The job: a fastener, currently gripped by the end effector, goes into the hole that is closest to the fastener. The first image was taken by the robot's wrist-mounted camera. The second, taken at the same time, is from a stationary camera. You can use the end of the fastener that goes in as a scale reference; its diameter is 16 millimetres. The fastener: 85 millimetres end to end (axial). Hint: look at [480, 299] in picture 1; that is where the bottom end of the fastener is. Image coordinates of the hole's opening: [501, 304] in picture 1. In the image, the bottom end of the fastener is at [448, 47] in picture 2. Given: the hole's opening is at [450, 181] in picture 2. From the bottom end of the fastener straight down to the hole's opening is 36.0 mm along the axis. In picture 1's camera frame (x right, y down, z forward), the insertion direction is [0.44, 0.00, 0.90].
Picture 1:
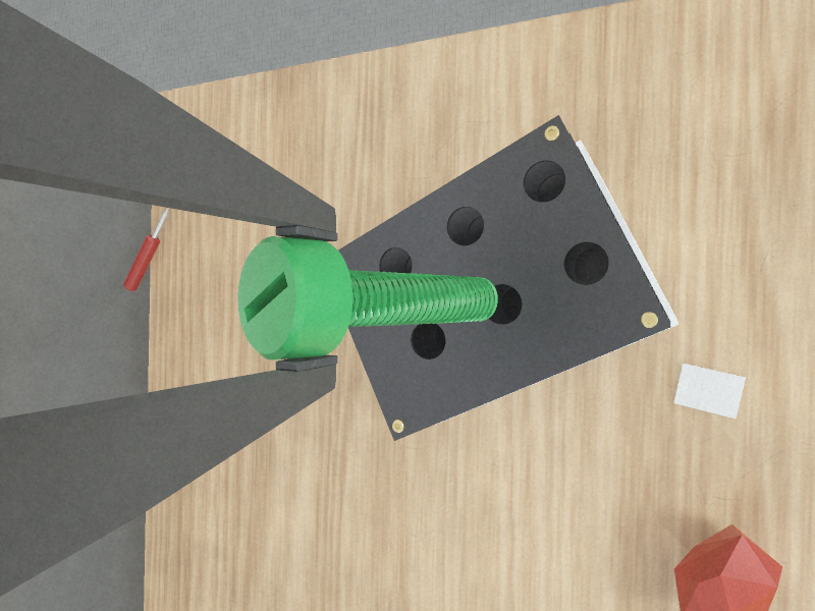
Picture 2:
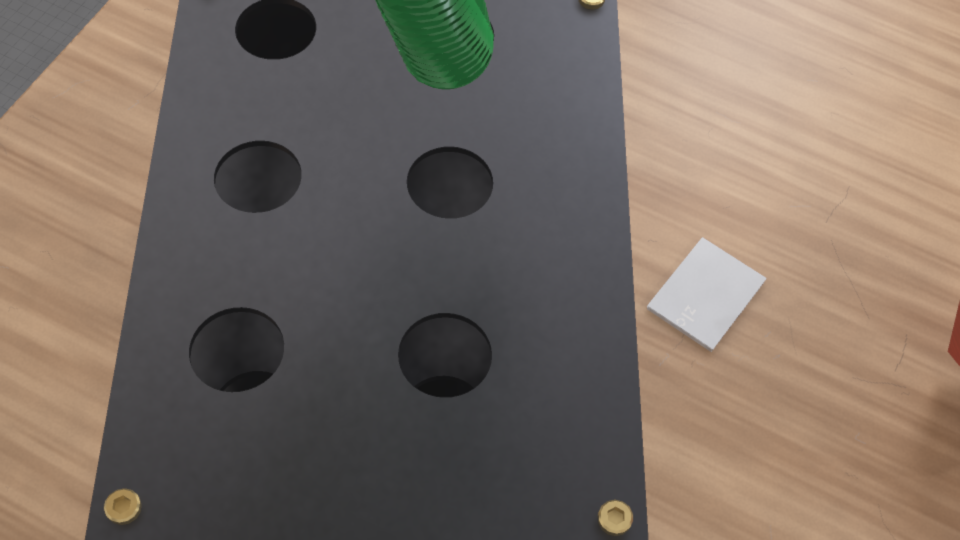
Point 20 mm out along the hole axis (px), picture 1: [487, 304]
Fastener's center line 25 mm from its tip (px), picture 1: [432, 299]
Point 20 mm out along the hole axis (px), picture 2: [451, 119]
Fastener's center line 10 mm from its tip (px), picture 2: [439, 23]
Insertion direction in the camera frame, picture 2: [-0.04, 0.50, 0.87]
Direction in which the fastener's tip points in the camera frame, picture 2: [0.12, 0.21, 0.97]
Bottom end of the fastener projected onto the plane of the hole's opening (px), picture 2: [445, 168]
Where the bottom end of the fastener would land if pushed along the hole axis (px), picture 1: [507, 299]
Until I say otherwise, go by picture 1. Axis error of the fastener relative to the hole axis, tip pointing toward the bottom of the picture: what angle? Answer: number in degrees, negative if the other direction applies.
0.7
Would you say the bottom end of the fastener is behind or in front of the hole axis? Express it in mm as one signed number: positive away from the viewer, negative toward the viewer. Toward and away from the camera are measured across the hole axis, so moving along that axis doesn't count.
-2.5
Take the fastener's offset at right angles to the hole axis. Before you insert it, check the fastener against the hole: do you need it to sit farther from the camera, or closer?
Farther
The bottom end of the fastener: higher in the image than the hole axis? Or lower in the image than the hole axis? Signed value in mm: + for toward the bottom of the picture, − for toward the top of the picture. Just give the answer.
-2.1
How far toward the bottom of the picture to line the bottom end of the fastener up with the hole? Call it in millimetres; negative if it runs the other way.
2.1
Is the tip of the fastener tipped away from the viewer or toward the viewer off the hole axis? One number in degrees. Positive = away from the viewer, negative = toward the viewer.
-19.7
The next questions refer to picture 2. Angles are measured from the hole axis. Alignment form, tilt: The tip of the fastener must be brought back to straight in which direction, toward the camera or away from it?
The tip must be brought back 17.8° toward the camera.
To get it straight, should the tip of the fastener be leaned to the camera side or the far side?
Lean it 17.8° to the camera side.
